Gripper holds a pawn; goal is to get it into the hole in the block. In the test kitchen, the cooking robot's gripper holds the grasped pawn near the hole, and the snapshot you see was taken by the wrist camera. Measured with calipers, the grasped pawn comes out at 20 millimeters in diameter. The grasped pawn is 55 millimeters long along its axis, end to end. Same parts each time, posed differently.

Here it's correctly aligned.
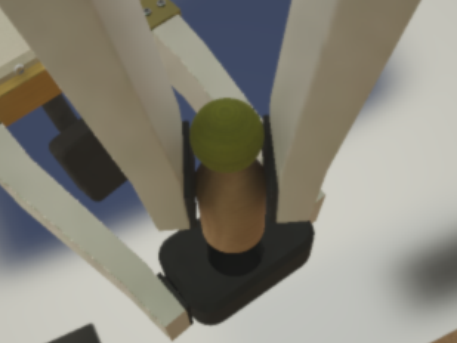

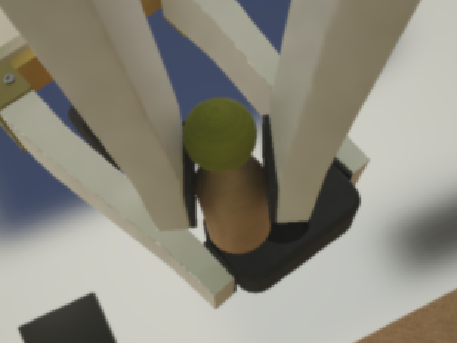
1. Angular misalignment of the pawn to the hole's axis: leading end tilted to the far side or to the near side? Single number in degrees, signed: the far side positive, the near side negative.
-4.0
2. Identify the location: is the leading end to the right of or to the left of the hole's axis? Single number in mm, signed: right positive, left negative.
-13.9
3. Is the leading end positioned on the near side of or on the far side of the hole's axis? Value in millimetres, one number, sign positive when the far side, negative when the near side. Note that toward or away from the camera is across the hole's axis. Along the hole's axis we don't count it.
-9.6
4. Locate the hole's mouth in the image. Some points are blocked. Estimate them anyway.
(281, 216)

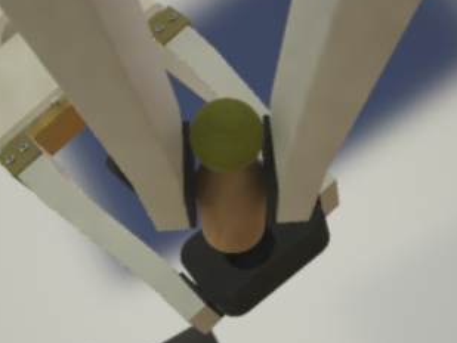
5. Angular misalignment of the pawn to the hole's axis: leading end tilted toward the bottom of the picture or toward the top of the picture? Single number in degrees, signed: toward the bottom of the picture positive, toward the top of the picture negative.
+1.1
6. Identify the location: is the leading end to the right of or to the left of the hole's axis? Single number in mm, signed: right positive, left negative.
+1.6
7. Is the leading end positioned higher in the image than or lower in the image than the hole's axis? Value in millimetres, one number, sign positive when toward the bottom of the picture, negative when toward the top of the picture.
+4.9
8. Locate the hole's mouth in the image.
(248, 243)

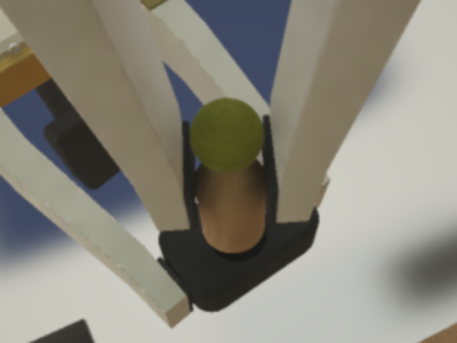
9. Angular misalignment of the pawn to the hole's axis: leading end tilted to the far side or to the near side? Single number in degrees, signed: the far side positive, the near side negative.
-0.3
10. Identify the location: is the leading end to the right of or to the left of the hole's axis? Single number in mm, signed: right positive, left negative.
-1.4
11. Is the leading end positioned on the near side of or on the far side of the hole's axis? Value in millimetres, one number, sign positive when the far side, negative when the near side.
-2.3
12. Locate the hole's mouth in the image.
(237, 234)

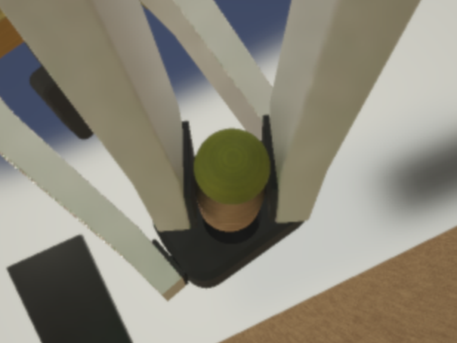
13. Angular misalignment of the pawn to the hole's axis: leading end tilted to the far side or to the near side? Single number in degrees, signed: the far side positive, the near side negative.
+9.9
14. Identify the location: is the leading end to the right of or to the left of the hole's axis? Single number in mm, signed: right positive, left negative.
-0.6
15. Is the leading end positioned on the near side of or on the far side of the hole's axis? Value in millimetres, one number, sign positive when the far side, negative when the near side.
+1.6
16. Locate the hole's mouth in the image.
(231, 215)

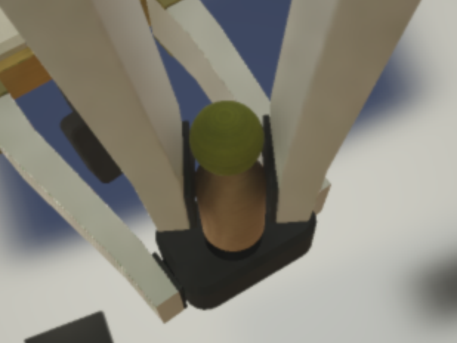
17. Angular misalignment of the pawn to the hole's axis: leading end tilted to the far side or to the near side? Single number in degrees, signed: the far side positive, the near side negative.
+2.0
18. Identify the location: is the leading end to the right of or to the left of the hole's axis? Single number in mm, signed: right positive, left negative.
+0.3
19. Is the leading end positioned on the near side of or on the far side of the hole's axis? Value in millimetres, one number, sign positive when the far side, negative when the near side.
-2.1
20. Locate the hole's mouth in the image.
(233, 234)

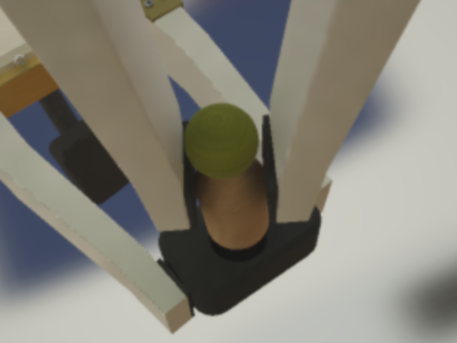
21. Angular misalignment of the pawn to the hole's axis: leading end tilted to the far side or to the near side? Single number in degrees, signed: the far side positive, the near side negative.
+6.9
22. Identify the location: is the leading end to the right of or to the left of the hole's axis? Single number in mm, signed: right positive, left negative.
0.0
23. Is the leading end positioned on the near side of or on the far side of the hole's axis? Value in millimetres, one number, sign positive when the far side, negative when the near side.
-0.1
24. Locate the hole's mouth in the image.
(238, 235)

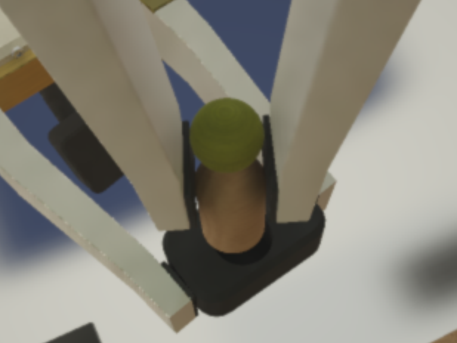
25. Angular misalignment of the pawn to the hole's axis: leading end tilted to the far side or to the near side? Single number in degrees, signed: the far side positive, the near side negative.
0.0
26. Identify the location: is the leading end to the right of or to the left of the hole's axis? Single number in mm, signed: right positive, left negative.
-2.8
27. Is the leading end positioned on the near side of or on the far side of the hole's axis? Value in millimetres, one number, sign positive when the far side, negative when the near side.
-0.2
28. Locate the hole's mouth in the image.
(242, 237)
